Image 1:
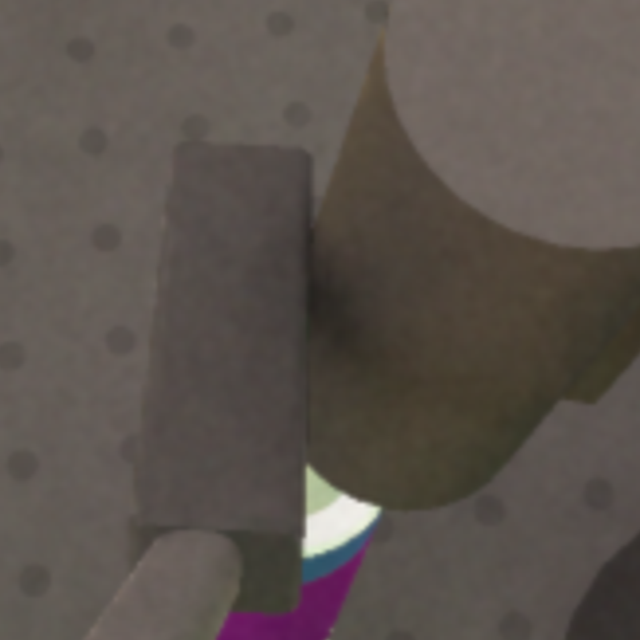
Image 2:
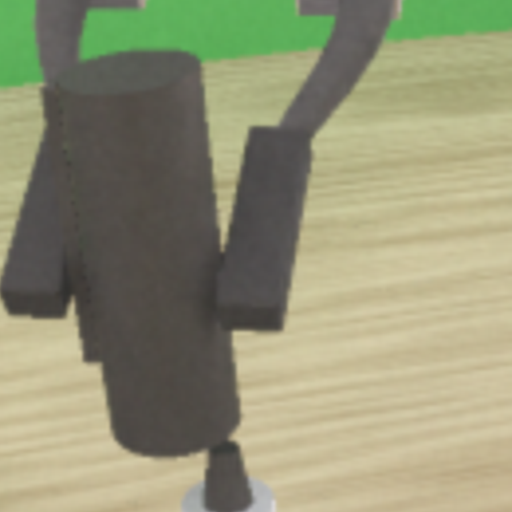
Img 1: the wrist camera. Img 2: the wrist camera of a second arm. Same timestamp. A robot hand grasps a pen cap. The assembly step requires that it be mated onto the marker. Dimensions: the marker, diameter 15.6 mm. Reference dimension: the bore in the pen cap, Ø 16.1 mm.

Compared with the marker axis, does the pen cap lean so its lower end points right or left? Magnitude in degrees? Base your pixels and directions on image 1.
Left, 3 deg
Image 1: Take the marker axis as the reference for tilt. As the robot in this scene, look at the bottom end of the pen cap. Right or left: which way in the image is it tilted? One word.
left
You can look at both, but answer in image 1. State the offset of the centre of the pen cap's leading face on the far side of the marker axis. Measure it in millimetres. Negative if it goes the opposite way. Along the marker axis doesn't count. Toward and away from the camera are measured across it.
-1.1
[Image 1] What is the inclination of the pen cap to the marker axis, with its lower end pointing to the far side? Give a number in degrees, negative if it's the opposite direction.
0
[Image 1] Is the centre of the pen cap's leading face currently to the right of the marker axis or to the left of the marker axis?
Right
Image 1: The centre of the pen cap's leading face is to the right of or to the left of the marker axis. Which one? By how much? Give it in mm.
Right, 8.2 mm
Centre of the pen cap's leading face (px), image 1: (400, 379)
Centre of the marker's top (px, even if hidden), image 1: (297, 340)
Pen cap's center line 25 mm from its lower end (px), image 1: (463, 266)
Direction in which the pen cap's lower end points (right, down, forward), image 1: [-0.08, 0.48, 0.87]
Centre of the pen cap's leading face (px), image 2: (176, 424)
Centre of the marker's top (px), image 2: (223, 447)
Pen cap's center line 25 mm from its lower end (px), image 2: (155, 273)
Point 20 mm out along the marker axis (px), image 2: (215, 327)
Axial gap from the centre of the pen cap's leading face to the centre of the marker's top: 1.6 mm
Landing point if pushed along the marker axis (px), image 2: (177, 433)
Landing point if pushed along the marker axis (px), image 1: (397, 385)
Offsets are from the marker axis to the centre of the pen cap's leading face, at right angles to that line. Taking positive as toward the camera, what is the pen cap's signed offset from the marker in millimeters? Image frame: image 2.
-4.8 mm
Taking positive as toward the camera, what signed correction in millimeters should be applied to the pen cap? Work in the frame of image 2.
+4.8 mm
